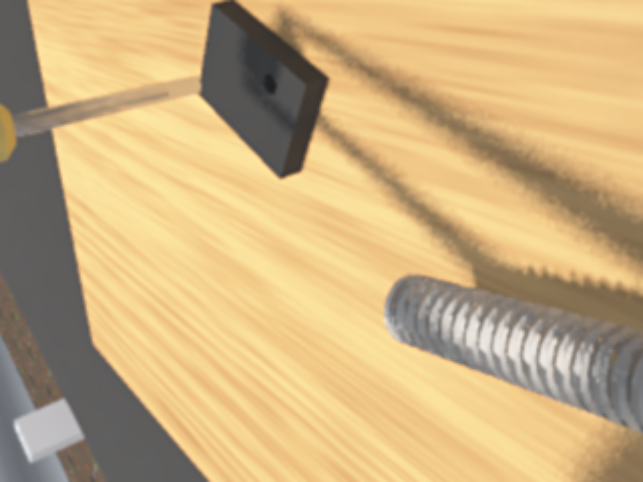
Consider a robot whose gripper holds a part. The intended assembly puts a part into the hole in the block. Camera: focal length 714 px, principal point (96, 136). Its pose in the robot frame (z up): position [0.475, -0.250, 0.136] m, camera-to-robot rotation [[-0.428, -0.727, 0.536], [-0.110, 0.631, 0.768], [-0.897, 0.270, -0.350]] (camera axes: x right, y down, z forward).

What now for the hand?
Tilt the part's rear end 3° down in the image and 3° towards the camera, pivoting on its tip. Turn it 3° clockwise, as seen from its rear end. Shift the part 6 mm down in the image and 1 mm away from the camera. Then push it straight in.

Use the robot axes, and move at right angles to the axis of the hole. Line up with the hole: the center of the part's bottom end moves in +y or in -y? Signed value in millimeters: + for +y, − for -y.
4

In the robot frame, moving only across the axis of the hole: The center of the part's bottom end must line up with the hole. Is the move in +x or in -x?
-x

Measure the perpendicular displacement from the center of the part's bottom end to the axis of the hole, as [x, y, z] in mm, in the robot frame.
[-4.2, 3.9, 0.0]

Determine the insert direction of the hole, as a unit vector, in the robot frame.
[0.00, 0.00, -1.00]

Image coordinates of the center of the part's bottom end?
(197, 83)

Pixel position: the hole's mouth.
(268, 84)

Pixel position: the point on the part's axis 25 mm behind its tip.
(111, 103)

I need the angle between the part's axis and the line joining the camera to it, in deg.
63

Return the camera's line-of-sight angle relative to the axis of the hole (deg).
55

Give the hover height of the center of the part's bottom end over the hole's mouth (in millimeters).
22

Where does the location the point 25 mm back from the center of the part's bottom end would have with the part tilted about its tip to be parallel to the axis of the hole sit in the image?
(114, 107)

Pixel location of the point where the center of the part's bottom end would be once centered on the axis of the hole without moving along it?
(201, 104)

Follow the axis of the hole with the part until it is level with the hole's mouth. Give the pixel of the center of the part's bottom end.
(264, 64)
